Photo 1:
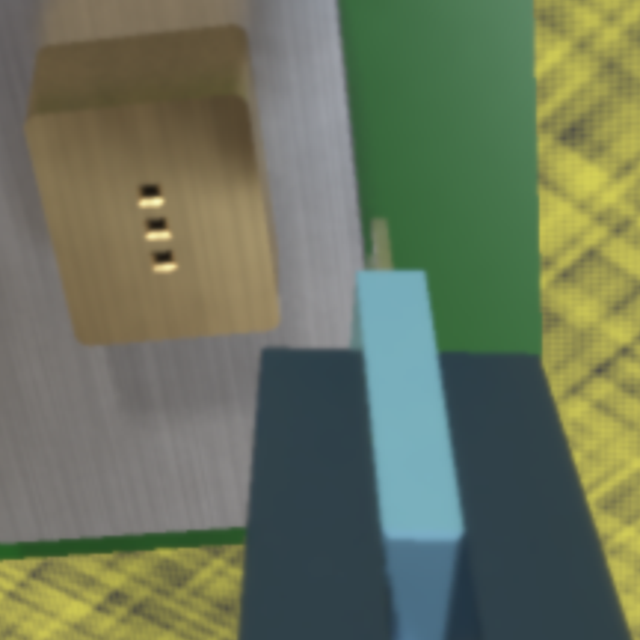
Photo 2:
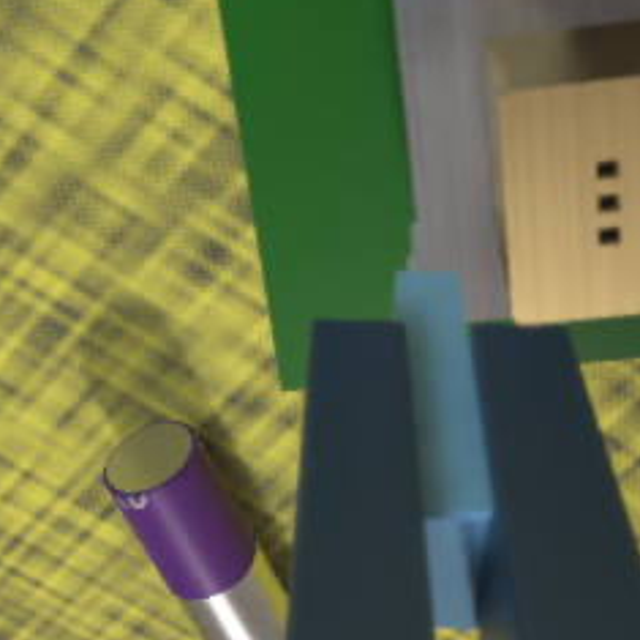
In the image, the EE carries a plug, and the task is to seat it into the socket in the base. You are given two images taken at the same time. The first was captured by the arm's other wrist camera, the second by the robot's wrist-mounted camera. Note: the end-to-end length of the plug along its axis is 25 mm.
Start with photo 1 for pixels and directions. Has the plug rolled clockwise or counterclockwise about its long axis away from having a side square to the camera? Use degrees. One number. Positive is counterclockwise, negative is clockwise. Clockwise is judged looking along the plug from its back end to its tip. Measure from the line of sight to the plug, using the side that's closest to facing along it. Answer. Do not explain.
-9

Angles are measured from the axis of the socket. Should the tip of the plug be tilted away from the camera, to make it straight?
No

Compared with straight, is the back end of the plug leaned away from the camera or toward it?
Toward the camera

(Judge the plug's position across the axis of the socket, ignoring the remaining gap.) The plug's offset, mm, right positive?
12.6 mm

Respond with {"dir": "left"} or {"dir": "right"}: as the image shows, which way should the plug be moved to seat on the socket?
{"dir": "left"}

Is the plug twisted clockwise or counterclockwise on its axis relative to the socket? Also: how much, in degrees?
clockwise, 9°

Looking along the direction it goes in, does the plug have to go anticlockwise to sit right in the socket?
Yes

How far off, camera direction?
0.9 mm too close to the camera.

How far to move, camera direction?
0.9 mm away from the camera.

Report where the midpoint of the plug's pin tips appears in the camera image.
(375, 260)

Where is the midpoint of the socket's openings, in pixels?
(156, 227)

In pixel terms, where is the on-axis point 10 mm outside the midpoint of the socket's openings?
(150, 342)

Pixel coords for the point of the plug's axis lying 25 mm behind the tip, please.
(414, 598)

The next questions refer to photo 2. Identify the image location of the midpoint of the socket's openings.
(608, 203)

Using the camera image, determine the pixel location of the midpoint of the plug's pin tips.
(413, 260)

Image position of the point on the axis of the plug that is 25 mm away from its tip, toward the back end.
(448, 572)

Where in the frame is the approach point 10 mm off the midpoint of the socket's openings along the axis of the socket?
(639, 297)

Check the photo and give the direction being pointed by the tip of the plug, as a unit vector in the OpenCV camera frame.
[0.06, -0.58, 0.81]

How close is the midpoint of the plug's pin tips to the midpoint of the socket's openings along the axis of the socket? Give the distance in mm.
4.4 mm

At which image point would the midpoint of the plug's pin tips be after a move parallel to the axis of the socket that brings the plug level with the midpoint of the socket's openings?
(408, 220)

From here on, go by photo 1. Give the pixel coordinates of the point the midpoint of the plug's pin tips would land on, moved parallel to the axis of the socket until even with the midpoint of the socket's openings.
(370, 211)

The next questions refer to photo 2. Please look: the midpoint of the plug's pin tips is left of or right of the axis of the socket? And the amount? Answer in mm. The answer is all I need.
left, 12.5 mm

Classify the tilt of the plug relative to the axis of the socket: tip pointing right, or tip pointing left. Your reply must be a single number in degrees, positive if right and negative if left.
+1
